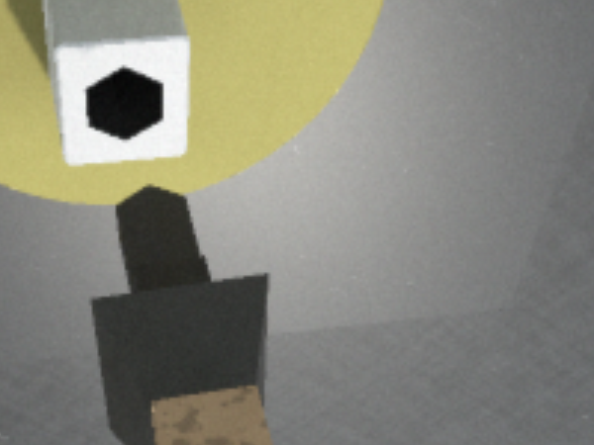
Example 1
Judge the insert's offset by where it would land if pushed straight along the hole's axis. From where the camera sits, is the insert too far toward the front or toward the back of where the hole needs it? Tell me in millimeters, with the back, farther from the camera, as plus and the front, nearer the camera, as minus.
+1.7 mm
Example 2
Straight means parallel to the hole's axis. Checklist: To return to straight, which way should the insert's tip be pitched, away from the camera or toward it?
The tip should be pitched 2° toward the camera.
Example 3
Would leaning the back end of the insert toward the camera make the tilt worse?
Yes
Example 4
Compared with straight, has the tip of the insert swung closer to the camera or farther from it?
farther
